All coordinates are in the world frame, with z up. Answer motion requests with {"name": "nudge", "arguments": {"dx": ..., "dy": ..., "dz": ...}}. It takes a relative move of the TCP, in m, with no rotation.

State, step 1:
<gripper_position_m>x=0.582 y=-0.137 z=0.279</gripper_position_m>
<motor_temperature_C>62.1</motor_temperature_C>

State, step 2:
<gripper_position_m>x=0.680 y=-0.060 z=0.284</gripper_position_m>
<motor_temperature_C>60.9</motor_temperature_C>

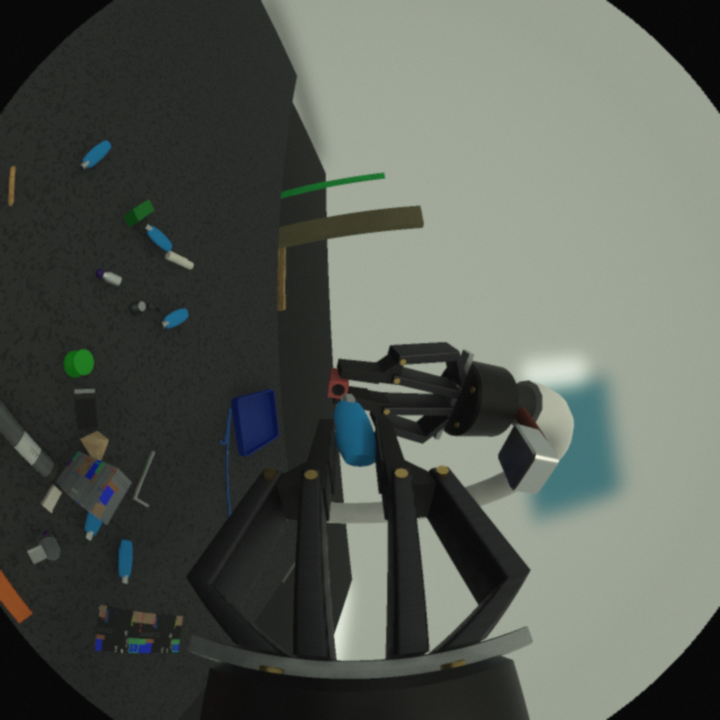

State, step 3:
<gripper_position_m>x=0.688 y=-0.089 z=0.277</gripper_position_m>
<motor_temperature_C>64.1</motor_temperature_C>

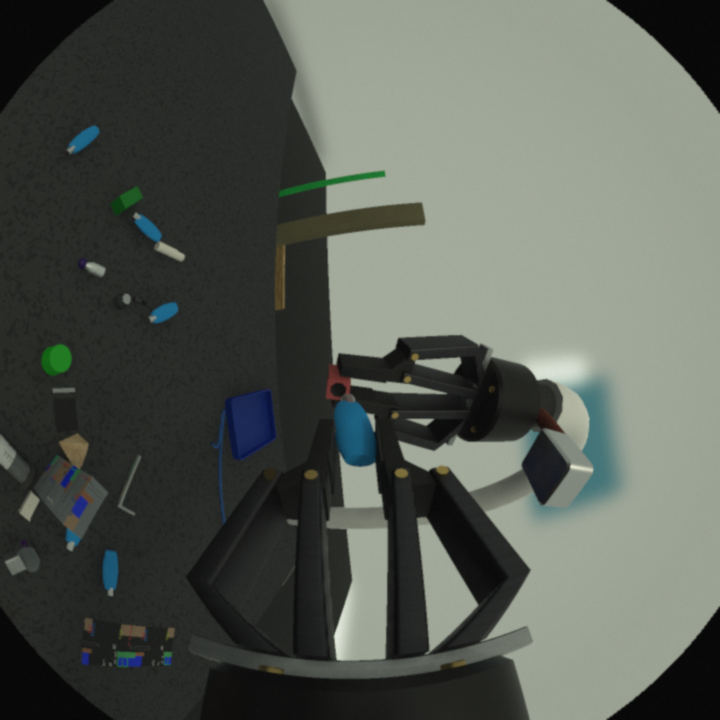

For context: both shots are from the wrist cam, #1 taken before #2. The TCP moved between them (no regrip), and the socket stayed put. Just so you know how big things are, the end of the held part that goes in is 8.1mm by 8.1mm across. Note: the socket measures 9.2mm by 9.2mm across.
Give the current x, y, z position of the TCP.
x=0.688 y=-0.089 z=0.277
